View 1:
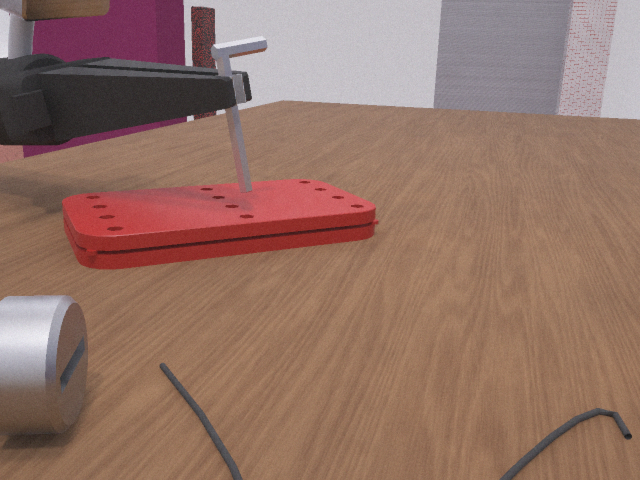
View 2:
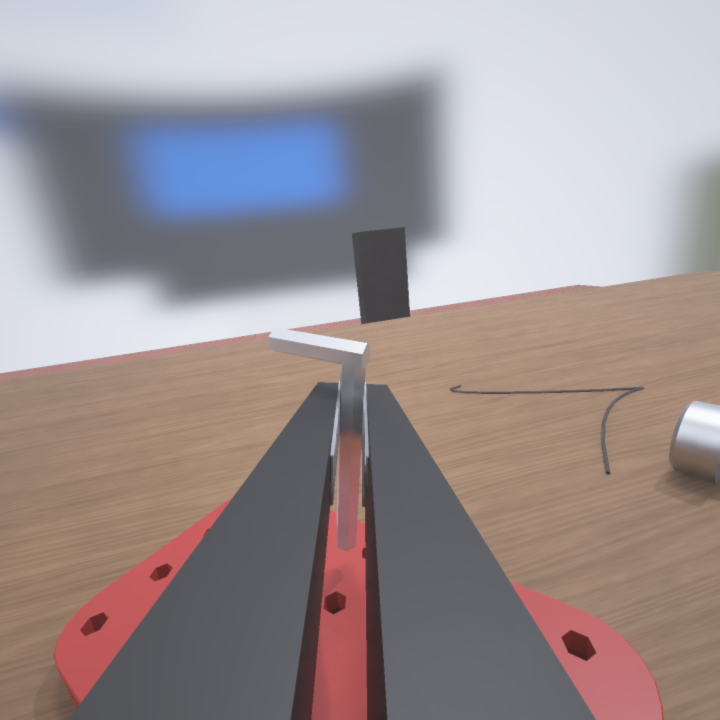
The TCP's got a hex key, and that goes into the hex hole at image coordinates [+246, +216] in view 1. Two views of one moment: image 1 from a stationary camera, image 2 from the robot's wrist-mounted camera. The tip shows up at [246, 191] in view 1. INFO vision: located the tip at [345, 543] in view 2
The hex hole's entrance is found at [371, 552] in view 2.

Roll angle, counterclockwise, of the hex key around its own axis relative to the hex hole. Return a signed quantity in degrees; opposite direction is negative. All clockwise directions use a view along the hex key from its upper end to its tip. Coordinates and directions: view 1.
12
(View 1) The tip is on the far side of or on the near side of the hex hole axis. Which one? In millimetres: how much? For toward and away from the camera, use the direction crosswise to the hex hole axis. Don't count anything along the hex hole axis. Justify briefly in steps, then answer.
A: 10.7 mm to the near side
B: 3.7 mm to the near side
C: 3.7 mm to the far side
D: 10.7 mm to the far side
View 1: tip at [246, 191], hex hole at [246, 216]
View 2: tip at [345, 543], hex hole at [371, 552]
Let g be the gap along the axis, d the offset away from view 1's camera, and s the offset to the right in view 1
s ≈ -0.1 mm
In view 1 it looks 13.9 mm out along the axis: 0.97 g + 0.25 d = 13.9
In view 2 it looks -8.9 mm across the axis (right is positive): -0.84 d - 0.54 s = -8.9
Solving: g = 11.6 mm, d = 10.7 mm
So: D
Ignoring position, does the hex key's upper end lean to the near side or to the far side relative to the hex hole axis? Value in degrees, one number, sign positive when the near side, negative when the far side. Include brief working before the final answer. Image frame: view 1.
If it were straight, the hex key would be seen about 77° from end-on
It's seen about 74° from end-on
Its upper end leans 77 - 74 = 3° to the near side, so its tip points to the far side
So: 3
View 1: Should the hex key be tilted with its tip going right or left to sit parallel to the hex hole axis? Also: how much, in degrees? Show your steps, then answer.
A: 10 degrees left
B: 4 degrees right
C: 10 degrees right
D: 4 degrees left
Tip at [246, 191]
50 mm back along its center line: [230, 100]
If it were straight, that would be at [246, 98]
The difference has a component of 16.0 px left
At about 1.92 px/mm, that's 16.0 / 1.92 = 8.3 mm
Its upper end leans asin(8.3 / 50) = 10° that way, so its tip points right
So: A
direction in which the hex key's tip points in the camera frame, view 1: [0.13, 0.93, 0.36]
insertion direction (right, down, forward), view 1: [-0.03, 0.96, 0.29]
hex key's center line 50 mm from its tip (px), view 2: [350, 427]
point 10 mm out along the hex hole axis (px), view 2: [369, 531]
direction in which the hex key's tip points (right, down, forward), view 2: [-0.03, 0.92, 0.39]
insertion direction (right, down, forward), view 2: [0.11, 0.95, 0.29]
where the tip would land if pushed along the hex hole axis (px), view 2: [349, 568]
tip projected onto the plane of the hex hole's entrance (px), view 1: [246, 211]
